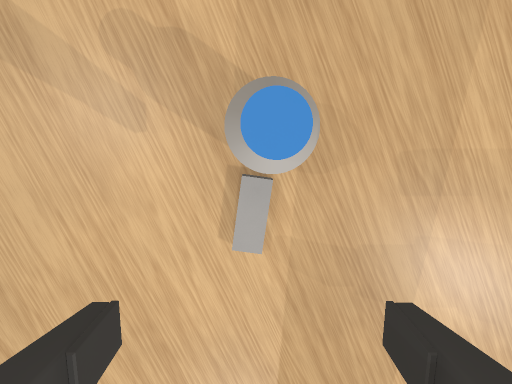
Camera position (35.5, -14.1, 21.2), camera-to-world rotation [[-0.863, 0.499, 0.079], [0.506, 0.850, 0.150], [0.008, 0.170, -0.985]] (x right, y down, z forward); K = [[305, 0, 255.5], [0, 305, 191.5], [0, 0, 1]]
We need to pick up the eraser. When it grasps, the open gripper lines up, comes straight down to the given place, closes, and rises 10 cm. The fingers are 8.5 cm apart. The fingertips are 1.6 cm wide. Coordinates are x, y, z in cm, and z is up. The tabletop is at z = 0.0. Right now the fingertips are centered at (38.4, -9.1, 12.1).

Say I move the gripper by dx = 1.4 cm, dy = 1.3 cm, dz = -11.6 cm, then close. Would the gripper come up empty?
No.

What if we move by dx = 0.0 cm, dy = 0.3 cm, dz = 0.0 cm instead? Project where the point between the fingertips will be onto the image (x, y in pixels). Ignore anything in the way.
(258, 328)

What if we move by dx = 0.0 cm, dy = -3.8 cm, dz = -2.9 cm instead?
(204, 204)

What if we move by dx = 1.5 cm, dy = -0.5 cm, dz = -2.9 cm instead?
(216, 289)

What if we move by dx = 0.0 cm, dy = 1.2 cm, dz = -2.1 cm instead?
(267, 314)

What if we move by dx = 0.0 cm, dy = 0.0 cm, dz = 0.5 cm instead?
(252, 331)

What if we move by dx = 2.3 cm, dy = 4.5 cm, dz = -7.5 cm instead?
(258, 325)

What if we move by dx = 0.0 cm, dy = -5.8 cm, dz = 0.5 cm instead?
(146, 169)

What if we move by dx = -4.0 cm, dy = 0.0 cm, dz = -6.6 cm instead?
(318, 213)
